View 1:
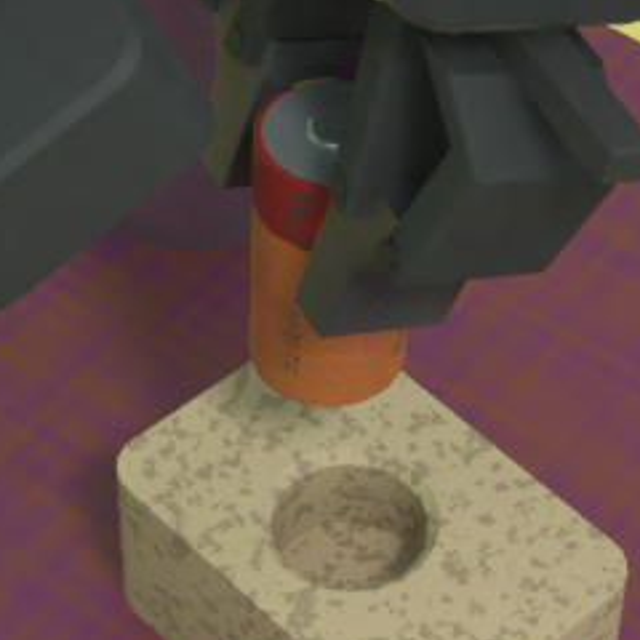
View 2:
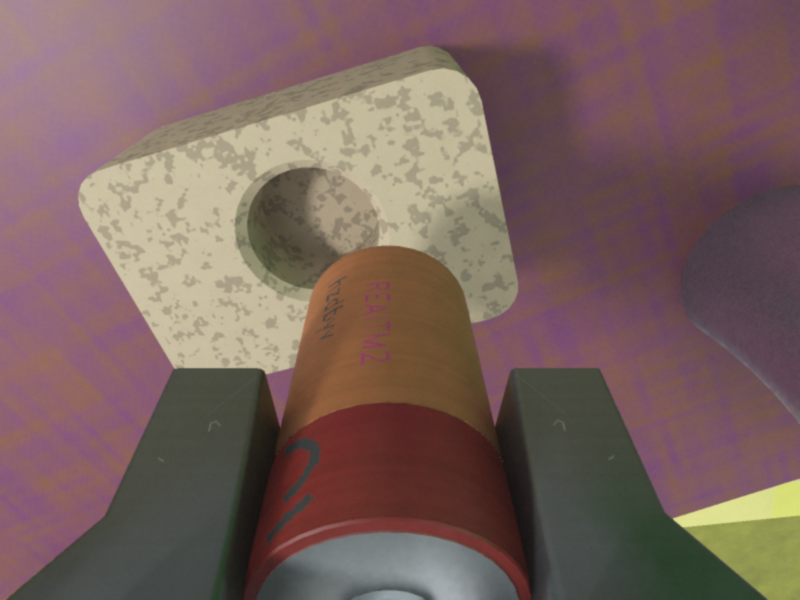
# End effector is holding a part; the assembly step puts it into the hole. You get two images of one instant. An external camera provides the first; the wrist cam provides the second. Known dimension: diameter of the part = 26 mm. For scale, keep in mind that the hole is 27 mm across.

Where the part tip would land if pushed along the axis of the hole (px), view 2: [387, 248]
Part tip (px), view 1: [327, 349]

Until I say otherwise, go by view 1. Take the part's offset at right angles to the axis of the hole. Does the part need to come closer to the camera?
Yes.

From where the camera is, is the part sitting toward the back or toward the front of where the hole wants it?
back
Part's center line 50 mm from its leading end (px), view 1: [337, 131]
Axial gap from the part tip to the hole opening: 26 mm
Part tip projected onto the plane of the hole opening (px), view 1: [325, 451]
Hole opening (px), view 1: [349, 518]
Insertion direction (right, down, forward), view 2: [-0.02, -0.50, 0.87]
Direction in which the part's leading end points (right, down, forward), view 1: [-0.06, 0.70, 0.71]
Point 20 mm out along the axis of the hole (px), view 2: [299, 282]
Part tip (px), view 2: [388, 316]
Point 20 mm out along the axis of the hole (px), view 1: [352, 442]

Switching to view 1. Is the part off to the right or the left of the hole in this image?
The left

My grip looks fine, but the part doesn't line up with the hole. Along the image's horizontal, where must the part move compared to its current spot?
To the right of it.
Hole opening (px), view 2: [312, 235]

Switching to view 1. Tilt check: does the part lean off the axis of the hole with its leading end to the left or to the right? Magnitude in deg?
Left, 1 degree

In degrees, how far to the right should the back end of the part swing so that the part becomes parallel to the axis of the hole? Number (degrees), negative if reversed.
-1

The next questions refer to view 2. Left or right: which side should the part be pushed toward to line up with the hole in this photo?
left

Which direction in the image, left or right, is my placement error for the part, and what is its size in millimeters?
Right, 15 mm

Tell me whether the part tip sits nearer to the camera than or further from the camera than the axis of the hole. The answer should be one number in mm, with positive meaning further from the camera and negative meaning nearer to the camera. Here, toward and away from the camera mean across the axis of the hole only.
0
